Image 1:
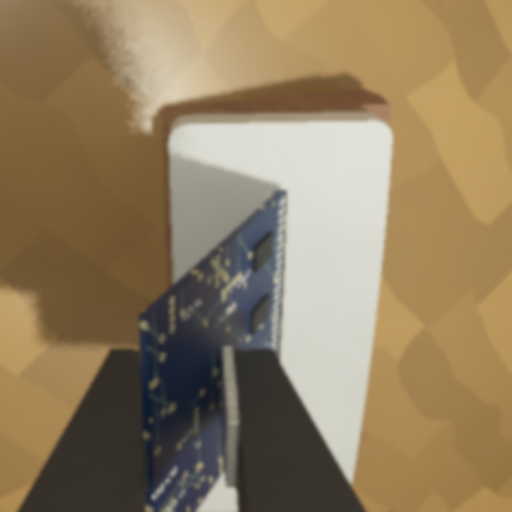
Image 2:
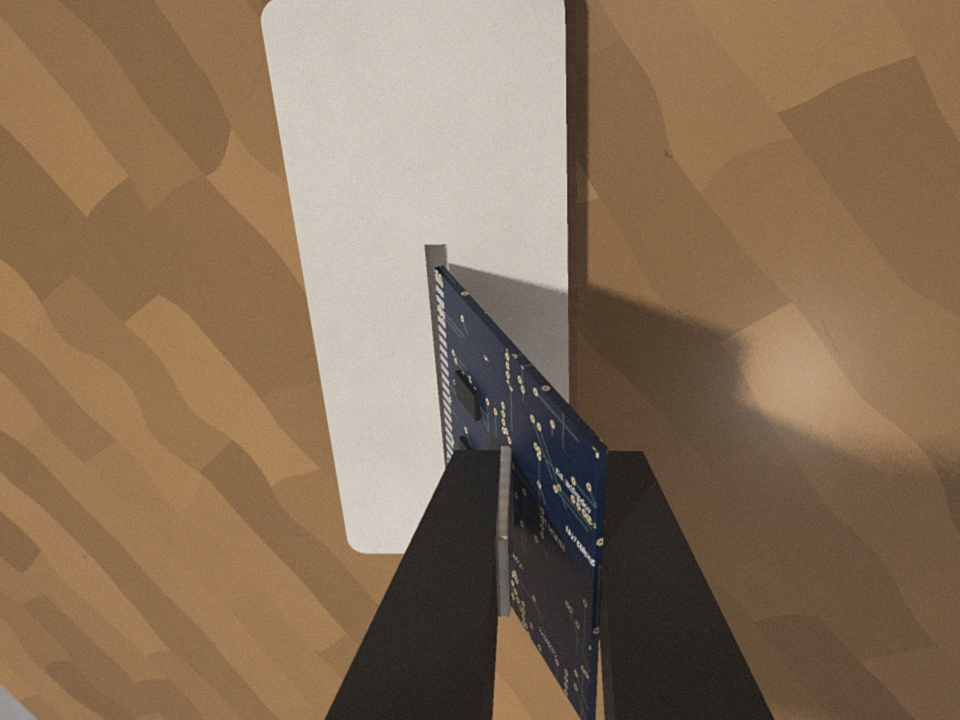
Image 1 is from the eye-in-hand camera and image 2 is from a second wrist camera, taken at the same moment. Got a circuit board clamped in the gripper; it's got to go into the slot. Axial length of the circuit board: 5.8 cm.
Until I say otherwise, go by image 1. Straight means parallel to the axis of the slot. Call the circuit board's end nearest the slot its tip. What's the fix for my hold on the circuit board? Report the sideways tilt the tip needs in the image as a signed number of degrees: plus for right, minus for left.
-25°
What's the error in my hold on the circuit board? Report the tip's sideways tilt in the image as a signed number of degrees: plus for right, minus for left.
25°
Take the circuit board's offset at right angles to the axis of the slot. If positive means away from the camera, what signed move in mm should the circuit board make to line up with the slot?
+1.8 mm
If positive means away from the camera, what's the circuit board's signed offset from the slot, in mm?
-1.8 mm
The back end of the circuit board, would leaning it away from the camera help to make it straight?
Yes
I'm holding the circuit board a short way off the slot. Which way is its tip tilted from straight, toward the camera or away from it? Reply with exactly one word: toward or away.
away
